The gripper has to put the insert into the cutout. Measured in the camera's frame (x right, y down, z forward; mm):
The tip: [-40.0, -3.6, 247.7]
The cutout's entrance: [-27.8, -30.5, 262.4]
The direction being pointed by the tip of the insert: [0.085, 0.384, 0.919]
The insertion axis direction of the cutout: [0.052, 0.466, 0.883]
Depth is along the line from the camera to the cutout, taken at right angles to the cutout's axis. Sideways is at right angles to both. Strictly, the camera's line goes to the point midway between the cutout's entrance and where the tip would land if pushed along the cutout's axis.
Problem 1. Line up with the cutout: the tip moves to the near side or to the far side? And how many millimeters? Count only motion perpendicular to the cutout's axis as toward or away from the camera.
25 mm to the far side

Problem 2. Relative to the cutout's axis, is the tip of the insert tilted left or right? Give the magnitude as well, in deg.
3.5° right

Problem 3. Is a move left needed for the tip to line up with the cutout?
no

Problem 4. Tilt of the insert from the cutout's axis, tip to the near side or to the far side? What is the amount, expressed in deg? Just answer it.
4.2° to the far side
